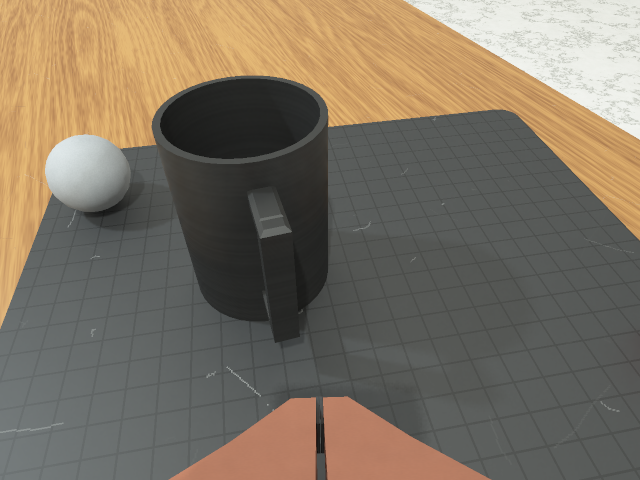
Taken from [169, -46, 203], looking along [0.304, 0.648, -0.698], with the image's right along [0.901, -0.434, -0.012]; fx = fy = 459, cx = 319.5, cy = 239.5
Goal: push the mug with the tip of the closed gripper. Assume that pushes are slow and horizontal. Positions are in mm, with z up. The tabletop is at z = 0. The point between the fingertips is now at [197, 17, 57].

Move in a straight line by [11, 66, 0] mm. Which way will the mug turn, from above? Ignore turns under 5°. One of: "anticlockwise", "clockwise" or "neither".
neither
